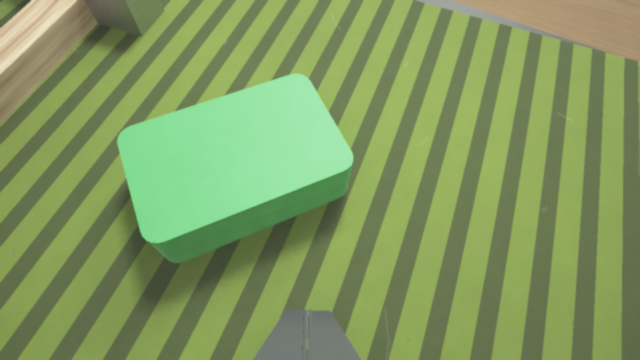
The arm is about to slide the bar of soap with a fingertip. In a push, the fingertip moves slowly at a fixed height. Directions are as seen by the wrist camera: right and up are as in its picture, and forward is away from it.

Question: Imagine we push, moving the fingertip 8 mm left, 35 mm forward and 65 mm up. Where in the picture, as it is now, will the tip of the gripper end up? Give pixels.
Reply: [291, 129]

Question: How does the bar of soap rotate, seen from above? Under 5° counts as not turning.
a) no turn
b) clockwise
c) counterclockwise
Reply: c

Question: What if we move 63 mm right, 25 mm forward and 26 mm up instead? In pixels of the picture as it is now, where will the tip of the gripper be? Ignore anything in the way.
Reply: [472, 225]

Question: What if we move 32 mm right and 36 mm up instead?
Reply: [407, 206]

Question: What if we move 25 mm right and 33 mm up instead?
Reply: [385, 213]

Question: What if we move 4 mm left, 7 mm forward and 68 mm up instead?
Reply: [297, 109]

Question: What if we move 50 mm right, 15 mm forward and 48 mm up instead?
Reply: [446, 169]

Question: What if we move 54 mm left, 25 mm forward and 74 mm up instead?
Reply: [171, 102]
